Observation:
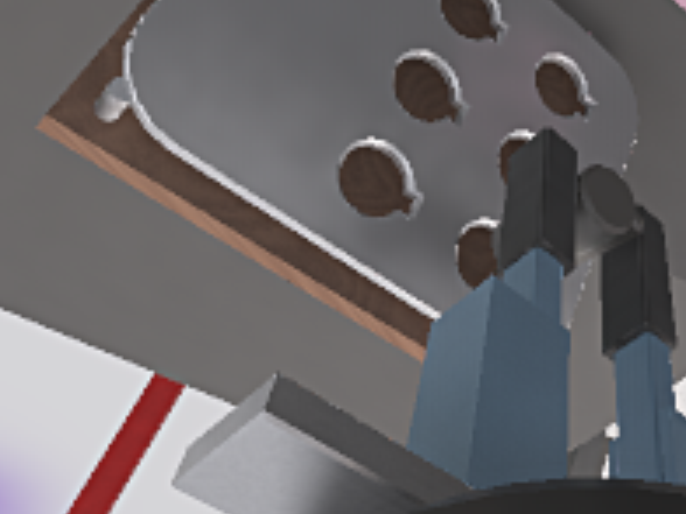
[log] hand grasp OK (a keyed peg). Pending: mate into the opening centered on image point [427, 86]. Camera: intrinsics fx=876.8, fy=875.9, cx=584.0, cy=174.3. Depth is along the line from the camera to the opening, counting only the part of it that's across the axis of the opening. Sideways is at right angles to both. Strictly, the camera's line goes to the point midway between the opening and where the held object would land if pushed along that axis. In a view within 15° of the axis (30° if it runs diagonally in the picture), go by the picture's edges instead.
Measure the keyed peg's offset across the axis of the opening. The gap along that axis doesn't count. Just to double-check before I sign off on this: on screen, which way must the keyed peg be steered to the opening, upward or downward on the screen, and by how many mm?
Upward, 44.3 mm

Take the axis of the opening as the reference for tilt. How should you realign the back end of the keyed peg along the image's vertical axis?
Tilt it down

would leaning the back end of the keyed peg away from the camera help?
no
